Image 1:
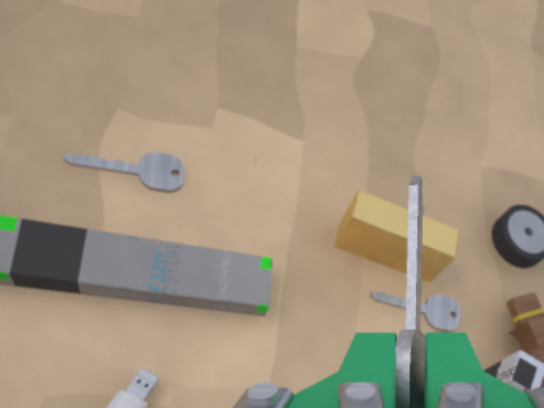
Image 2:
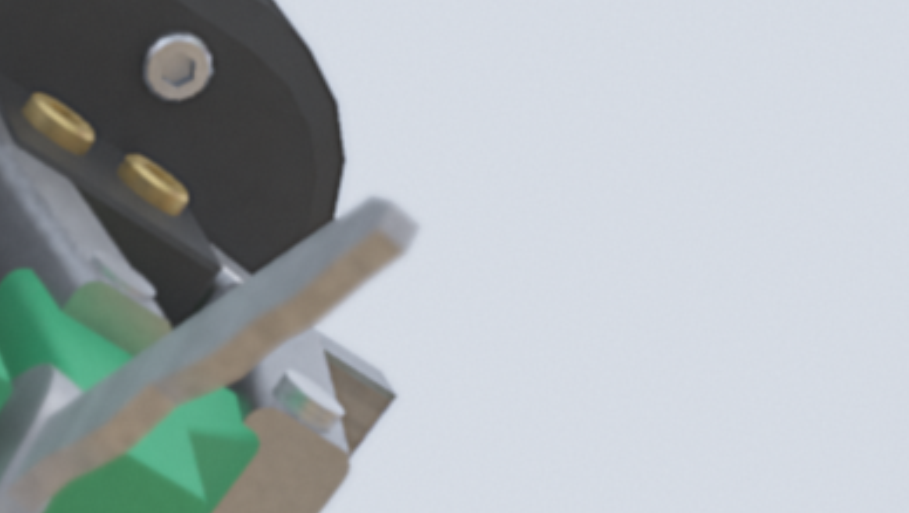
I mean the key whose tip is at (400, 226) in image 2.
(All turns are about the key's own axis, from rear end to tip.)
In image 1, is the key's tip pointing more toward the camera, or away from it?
away
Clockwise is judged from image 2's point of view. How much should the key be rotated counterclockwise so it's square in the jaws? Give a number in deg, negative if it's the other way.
11
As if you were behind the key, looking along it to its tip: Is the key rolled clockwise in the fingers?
no
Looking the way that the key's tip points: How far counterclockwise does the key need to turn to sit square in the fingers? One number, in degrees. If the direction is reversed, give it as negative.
-11
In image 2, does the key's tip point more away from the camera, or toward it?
toward
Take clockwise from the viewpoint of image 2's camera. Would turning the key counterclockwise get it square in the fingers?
yes
